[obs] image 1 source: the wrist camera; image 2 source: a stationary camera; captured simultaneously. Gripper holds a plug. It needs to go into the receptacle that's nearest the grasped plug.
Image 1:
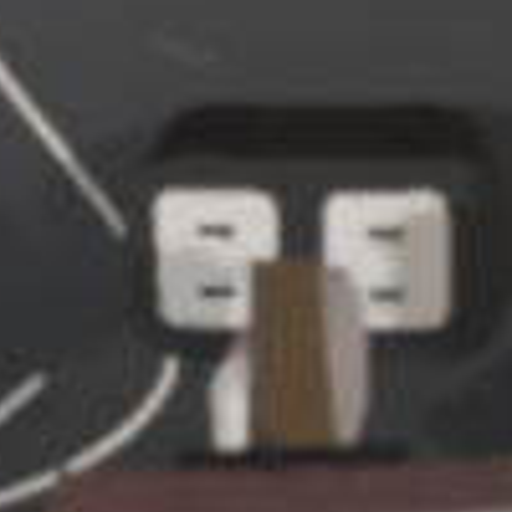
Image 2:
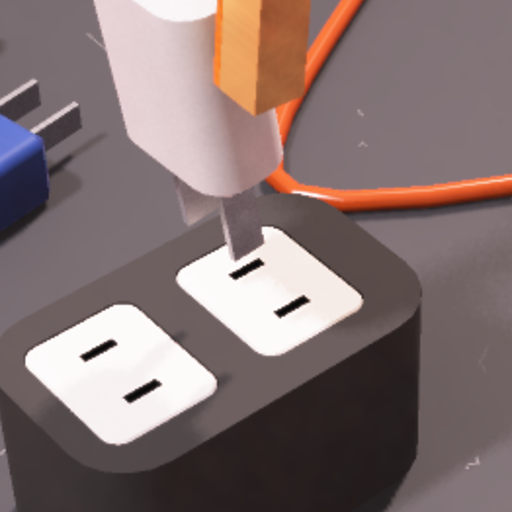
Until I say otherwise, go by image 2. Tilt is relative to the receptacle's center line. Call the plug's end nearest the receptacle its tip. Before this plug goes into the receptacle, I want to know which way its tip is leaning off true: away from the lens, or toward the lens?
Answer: Away from the lens
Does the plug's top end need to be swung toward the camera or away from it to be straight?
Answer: The top end needs to be swung away from the camera.
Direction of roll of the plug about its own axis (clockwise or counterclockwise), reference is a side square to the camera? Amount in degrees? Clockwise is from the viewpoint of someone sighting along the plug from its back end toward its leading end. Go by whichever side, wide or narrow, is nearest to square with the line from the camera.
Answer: Counterclockwise, 29°
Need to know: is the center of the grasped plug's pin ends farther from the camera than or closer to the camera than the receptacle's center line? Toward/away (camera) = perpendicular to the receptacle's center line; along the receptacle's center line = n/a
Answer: Closer
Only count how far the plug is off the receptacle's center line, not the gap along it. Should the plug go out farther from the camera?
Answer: Yes
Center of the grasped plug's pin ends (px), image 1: (334, 303)
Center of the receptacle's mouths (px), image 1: (386, 263)
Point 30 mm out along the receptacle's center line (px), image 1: (387, 329)
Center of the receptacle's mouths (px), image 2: (269, 287)
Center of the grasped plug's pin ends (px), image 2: (224, 234)
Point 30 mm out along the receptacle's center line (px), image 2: (263, 153)
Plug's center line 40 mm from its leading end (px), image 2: (182, 45)
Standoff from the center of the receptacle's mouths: 18 mm
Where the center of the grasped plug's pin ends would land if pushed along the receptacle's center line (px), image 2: (229, 312)
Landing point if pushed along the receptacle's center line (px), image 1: (337, 265)
